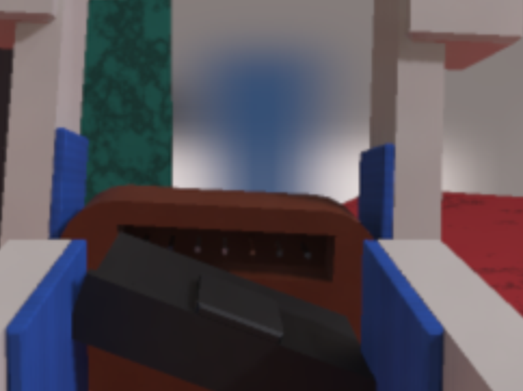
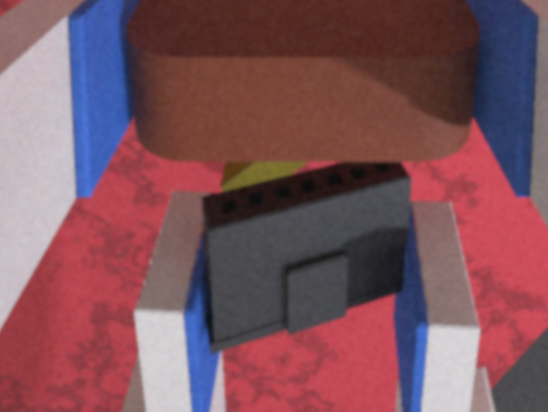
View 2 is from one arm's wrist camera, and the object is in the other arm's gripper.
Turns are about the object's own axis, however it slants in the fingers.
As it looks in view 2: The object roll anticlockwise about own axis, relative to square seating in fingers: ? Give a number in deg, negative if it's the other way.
21
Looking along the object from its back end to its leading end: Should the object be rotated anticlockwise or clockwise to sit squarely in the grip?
anticlockwise
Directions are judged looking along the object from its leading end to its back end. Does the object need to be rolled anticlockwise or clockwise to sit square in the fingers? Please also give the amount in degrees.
21° clockwise
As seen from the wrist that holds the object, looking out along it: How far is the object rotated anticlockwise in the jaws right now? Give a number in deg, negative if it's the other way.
-21
